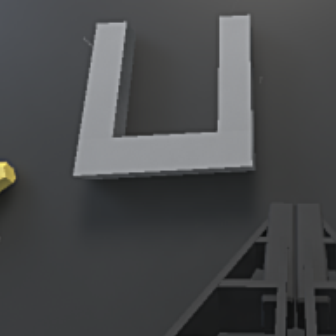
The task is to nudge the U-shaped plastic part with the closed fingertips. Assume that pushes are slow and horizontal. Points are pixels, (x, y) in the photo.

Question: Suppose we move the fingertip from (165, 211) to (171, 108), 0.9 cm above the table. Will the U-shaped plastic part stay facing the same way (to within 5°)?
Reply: Yes.
